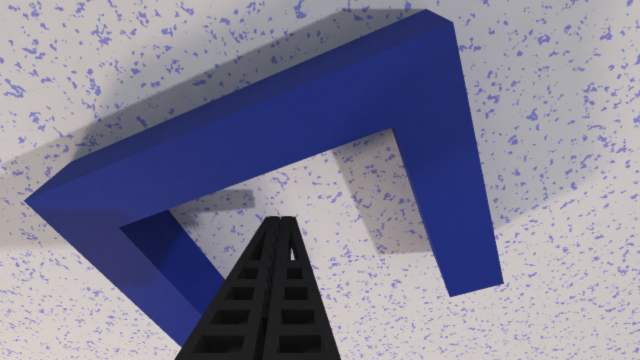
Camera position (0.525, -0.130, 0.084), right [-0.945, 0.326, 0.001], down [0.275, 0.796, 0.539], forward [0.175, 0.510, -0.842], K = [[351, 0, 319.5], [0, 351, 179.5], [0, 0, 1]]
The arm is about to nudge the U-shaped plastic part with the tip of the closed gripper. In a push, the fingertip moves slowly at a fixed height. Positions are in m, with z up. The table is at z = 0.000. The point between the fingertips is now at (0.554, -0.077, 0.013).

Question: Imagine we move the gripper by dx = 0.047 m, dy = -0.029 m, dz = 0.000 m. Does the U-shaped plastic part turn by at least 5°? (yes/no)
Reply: yes
